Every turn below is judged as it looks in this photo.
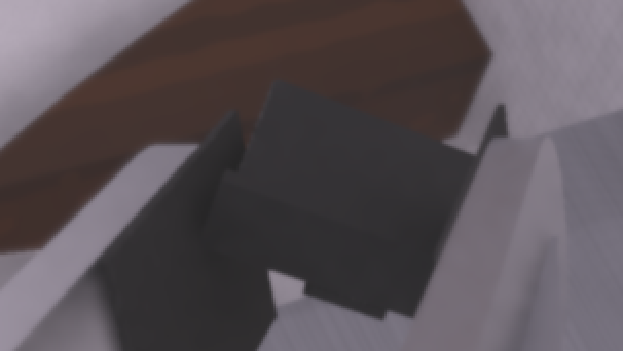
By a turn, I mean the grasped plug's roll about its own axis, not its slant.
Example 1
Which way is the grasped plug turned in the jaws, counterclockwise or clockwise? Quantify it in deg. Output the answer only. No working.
Clockwise, 28.0°
